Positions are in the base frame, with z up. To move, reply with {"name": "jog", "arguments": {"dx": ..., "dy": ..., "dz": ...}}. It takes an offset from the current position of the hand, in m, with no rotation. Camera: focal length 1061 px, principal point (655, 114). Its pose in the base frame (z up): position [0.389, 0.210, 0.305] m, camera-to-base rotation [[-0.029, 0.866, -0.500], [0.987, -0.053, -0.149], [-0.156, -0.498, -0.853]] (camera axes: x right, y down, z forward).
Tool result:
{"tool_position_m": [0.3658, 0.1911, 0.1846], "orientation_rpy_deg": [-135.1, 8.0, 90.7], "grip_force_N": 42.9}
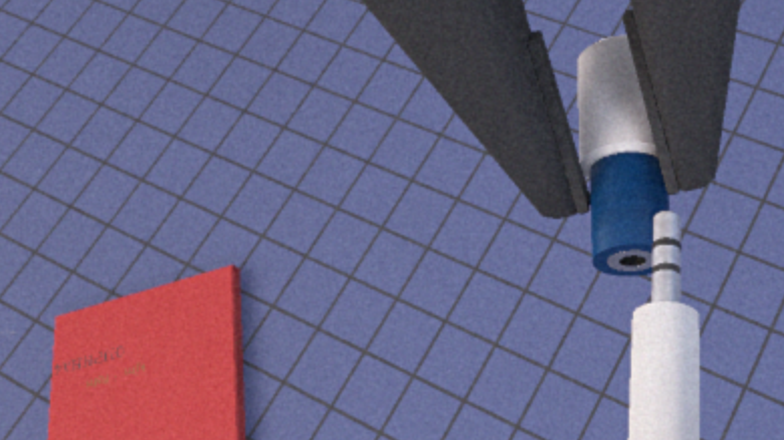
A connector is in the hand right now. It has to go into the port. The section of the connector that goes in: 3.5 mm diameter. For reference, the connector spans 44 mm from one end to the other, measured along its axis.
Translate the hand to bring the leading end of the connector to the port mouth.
{"name": "jog", "arguments": {"dx": -0.0028, "dy": -0.0084, "dz": -0.0214}}
